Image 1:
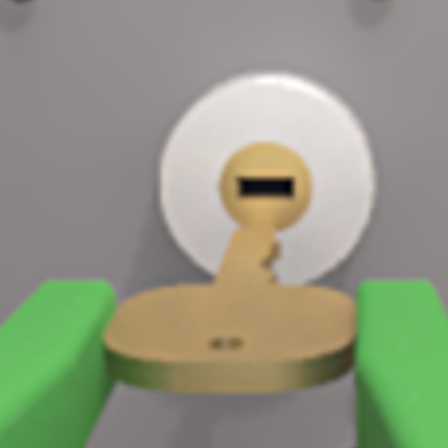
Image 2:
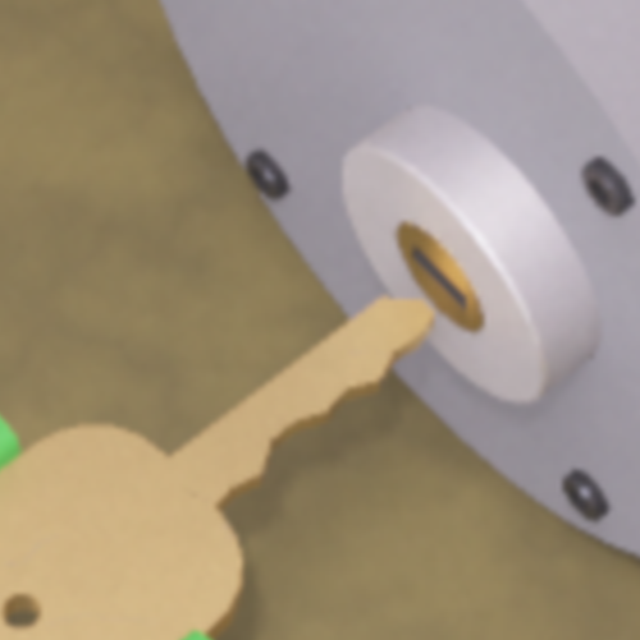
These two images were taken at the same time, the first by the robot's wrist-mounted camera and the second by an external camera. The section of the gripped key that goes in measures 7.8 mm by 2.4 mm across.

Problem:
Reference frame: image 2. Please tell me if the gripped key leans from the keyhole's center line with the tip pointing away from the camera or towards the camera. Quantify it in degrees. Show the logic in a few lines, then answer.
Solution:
Tip at x=427, y=311
50 mm back along its center line: x=52, y=596
If it were straight, that would be at x=52, y=596
The difference has a component of 0.0 px away from the camera
At about 2.41 px/mm, that's 0.0 / 2.41 = 0.0 mm
Its tail end leans asin(0.0 / 50) = 0° that way
Final answer: 0 deg
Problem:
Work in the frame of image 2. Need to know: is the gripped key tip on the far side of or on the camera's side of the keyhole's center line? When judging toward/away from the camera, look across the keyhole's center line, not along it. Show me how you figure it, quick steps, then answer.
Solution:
Image 2: tip at x=427, y=311, keyhole at x=440, y=277
Image 1: tip at x=262, y=232, keyhole at x=265, y=187
Let g be the gap along the axis, d the offset away from image 2's camera, and s the offset downward in image 2
s ≈ 2.0 mm
In image 2 it looks 3.2 mm out along the axis: 0.94 g + 0.34 d = 3.2
In image 1 it looks 6.4 mm out along the axis: 0.23 g + 0.97 d + 0.09 s = 6.4
Solving: g = 1.2 mm, d = 6.1 mm
Final answer: Far side
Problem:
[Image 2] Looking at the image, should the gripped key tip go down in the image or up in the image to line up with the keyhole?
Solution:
Up
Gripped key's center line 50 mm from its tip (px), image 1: x=229, y=346
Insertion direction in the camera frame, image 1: [0.00, -0.32, 0.95]
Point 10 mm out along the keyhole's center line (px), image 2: x=365, y=333
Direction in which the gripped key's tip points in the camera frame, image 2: [0.77, -0.58, 0.26]
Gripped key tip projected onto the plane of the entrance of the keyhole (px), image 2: x=436, y=305
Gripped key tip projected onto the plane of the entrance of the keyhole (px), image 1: x=262, y=230
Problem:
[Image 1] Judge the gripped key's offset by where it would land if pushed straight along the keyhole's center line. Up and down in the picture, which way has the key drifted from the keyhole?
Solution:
Down
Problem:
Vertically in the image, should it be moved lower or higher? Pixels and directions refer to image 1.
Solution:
Higher
